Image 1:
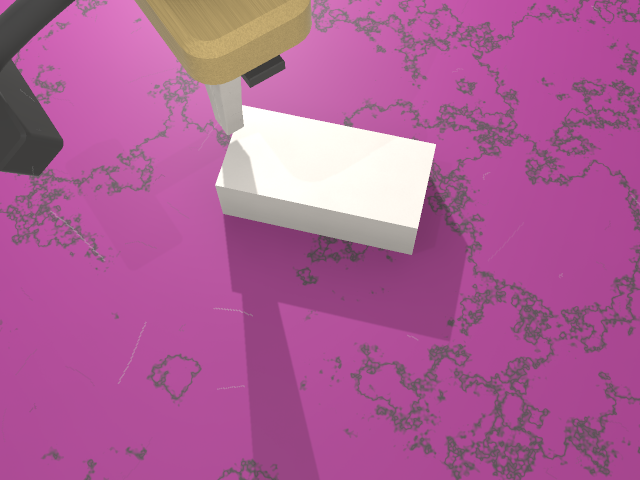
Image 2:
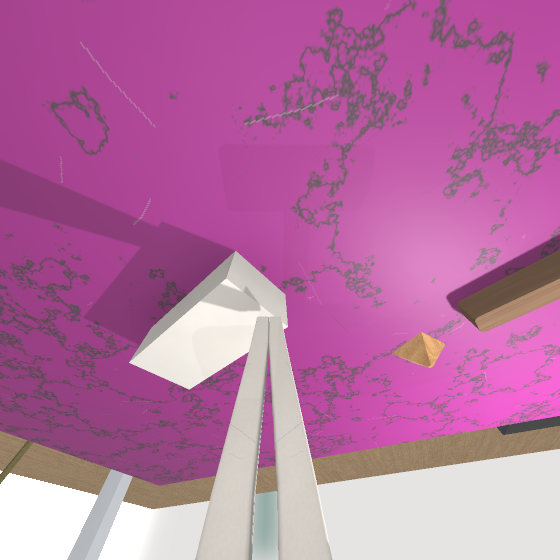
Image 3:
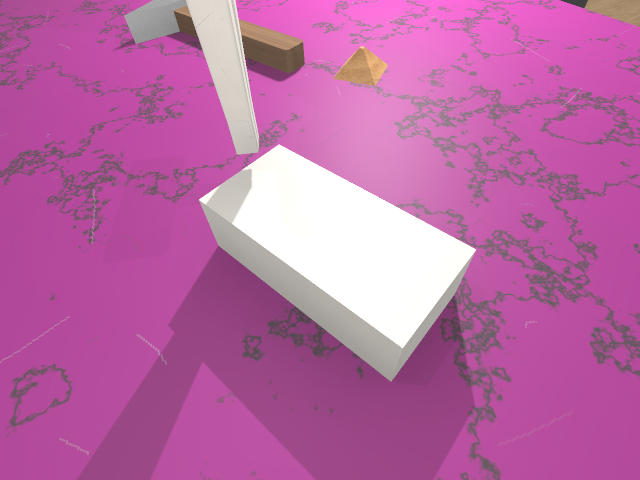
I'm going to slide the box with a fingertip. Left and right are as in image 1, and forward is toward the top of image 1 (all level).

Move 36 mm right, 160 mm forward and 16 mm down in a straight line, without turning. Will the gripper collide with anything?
No.
